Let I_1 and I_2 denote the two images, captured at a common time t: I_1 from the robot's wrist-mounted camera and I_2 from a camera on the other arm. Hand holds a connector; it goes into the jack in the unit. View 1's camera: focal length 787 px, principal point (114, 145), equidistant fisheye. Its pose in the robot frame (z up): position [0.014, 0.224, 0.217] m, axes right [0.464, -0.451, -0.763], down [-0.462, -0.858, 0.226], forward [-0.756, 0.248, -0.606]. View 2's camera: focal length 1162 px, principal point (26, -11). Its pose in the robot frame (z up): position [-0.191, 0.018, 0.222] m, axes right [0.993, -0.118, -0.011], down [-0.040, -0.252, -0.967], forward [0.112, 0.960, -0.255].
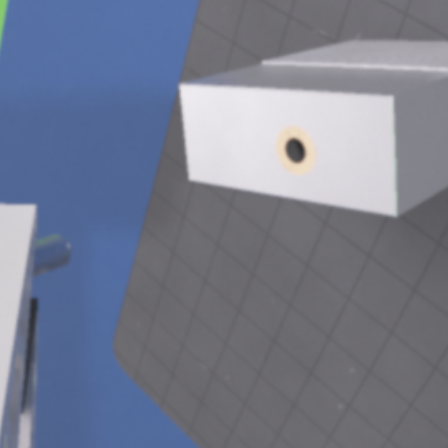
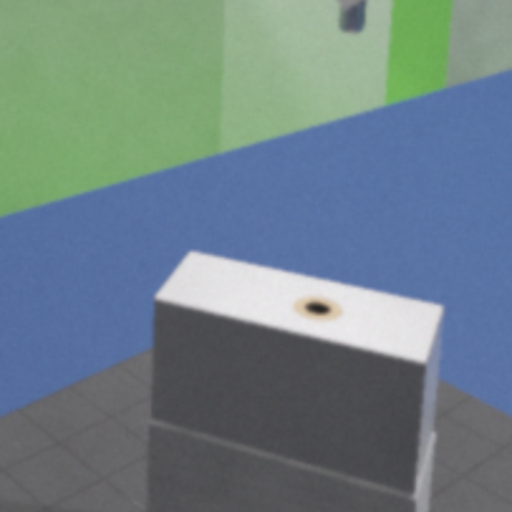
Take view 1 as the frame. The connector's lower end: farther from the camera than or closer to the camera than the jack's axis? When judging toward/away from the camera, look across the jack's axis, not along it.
closer
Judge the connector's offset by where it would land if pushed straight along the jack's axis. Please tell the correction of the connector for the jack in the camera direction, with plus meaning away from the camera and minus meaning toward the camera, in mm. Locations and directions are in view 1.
+3.2 mm
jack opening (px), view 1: (295, 150)
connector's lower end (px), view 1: (63, 248)
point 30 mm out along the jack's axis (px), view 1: (203, 185)
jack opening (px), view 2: (317, 308)
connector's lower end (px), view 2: (351, 31)
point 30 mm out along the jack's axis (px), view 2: (324, 187)
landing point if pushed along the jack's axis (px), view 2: (333, 313)
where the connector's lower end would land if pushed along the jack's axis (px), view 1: (308, 154)
